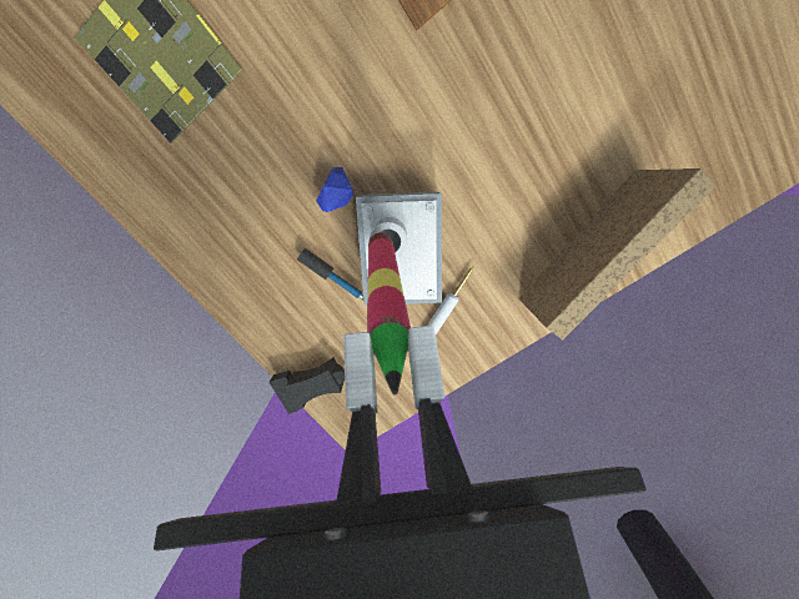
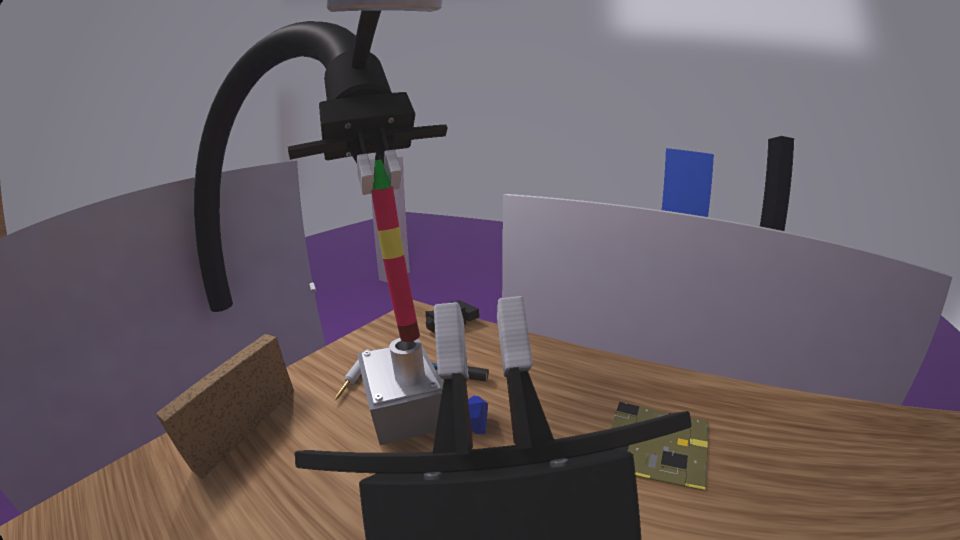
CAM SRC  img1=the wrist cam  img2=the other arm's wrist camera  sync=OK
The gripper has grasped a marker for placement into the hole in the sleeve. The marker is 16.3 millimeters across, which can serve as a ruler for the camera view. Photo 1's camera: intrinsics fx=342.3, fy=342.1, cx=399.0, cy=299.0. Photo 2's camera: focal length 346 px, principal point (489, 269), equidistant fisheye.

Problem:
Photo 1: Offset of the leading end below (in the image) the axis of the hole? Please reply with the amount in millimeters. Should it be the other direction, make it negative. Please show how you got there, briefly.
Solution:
Leading end at (380, 244), hole at (388, 241)
Gap along the axis ≈ 5.1 mm
Pushed straight in, it lands at (381, 243)
Its miss has a component of 1.1 px down in the image
Scale that way ≈ 1.47 px/mm
Offset = 1.1 / 1.47 = 0.7 mm
Answer: 0.7
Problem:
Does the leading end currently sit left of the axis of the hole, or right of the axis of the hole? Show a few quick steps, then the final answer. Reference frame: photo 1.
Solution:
Leading end at (380, 244), hole at (388, 241)
Gap along the axis ≈ 5.1 mm
Pushed straight in, it lands at (381, 243)
Its miss has a component of 7.3 px left
Scale that way ≈ 1.47 px/mm
Offset = 7.3 / 1.47 = 5.0 mm
Answer: left
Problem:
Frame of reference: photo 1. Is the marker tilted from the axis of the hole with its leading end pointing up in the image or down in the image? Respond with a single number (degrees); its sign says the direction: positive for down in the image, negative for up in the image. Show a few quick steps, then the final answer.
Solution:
Leading end at (380, 244)
50 mm back along its center line: (383, 271)
If it were straight, that would be at (375, 262)
The difference has a component of 9.1 px down in the image
At about 1.84 px/mm, that's 9.1 / 1.84 = 4.9 mm
Its tail end leans asin(4.9 / 50) = 6° that way, so its leading end points up in the image
Answer: -6
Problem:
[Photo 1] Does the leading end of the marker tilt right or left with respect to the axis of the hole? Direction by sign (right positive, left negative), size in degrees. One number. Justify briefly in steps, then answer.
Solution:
Leading end at (380, 244)
50 mm back along its center line: (383, 271)
If it were straight, that would be at (375, 262)
The difference has a component of 7.6 px right
At about 1.89 px/mm, that's 7.6 / 1.89 = 4.0 mm
Its tail end leans asin(4.0 / 50) = 5° that way, so its leading end points left
Answer: -5
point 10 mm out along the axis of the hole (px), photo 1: (387, 244)
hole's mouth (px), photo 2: (405, 345)
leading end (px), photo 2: (410, 338)
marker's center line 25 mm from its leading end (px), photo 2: (404, 309)
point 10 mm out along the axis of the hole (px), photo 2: (404, 334)
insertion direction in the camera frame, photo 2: [0.00, 0.94, 0.33]
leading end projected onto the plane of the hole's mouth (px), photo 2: (411, 343)
